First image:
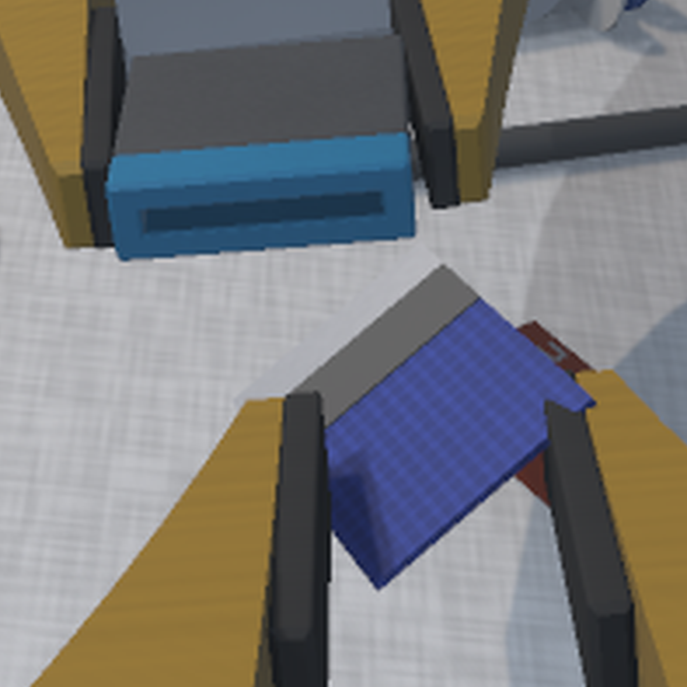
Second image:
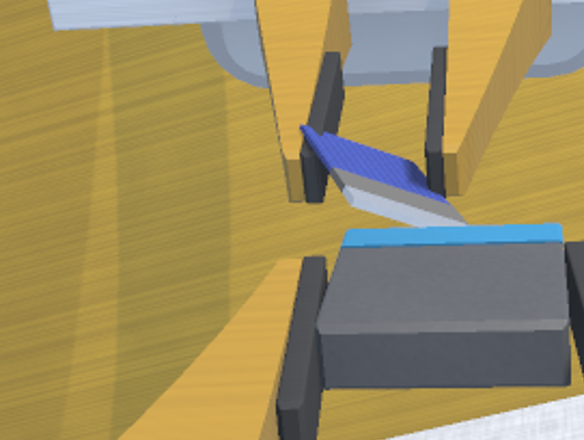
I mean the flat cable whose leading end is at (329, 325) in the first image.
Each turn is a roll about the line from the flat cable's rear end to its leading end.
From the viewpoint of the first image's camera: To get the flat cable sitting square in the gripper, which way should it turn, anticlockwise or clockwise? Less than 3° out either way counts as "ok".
Clockwise

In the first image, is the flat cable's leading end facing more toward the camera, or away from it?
Away
